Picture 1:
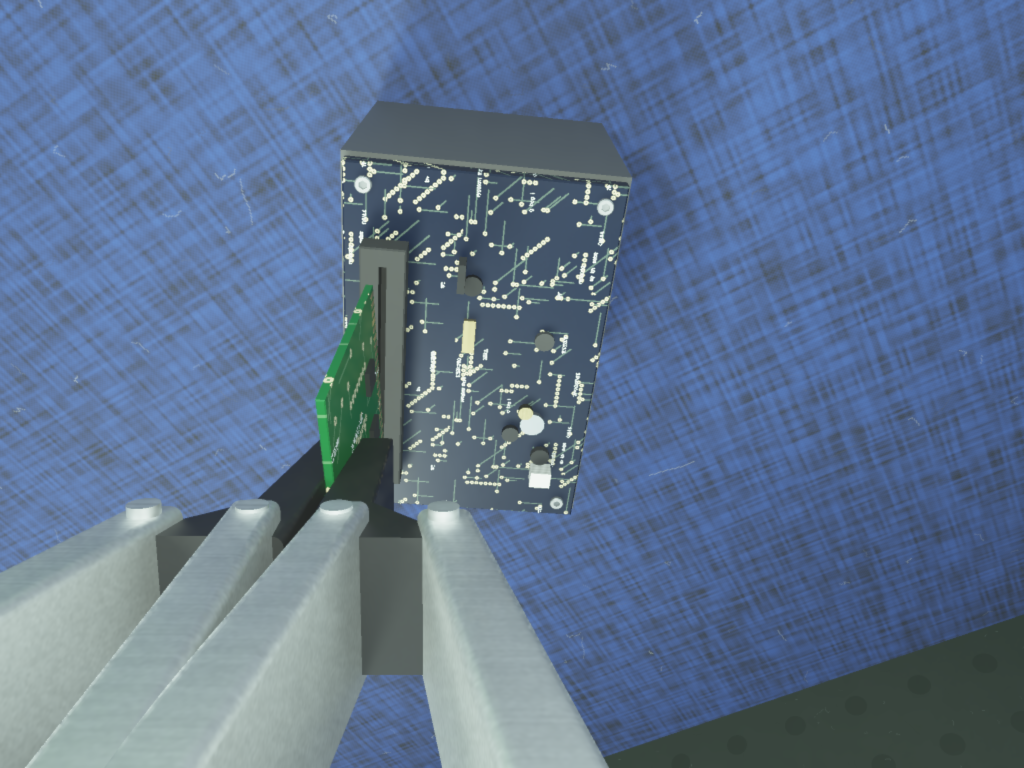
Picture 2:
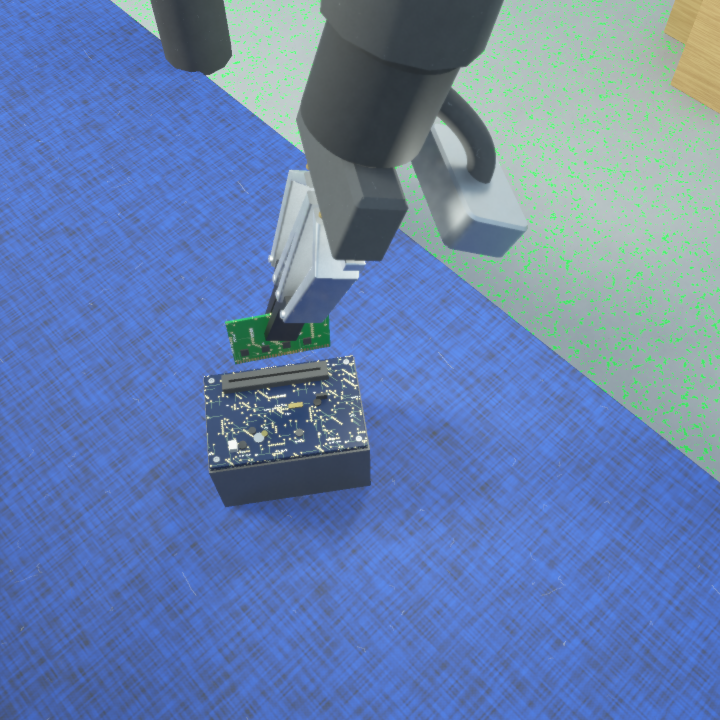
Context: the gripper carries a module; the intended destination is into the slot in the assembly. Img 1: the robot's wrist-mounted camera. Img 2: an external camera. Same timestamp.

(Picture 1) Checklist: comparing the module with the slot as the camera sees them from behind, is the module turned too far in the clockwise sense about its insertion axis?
No

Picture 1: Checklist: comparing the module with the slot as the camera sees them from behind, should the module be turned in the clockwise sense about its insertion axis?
Yes

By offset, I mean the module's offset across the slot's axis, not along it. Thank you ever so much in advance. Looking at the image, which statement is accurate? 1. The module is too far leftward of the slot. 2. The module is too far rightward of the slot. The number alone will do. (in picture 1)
2

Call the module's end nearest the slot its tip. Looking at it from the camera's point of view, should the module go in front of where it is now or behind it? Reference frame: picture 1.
behind

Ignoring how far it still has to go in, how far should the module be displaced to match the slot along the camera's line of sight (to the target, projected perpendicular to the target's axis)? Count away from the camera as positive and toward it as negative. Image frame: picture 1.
+9.5 mm
